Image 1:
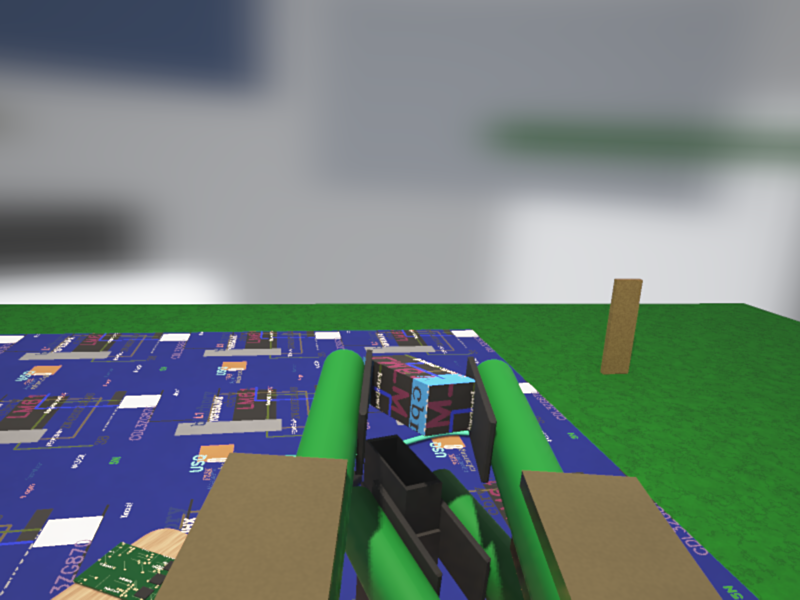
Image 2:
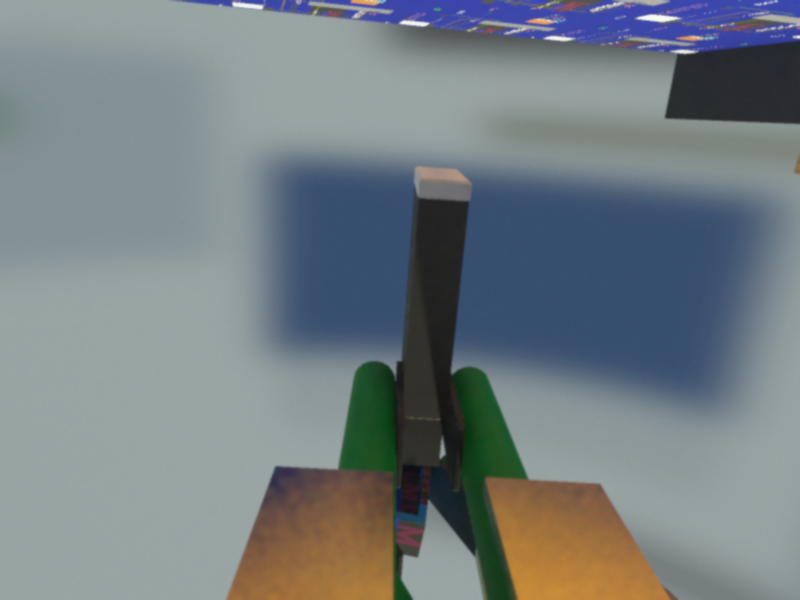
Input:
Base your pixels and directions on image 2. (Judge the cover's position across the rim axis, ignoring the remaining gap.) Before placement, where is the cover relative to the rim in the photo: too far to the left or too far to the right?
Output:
It's too far to the left.

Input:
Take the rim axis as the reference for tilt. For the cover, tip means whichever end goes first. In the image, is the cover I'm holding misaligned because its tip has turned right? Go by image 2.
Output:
Yes

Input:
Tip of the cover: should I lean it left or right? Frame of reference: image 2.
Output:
Left.

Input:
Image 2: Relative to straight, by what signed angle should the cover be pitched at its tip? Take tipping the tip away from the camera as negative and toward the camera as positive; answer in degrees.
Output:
-6.8°

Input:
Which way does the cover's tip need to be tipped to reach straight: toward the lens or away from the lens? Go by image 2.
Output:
Away from the lens, by 6.8°.

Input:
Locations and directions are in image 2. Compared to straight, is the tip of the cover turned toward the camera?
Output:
Yes
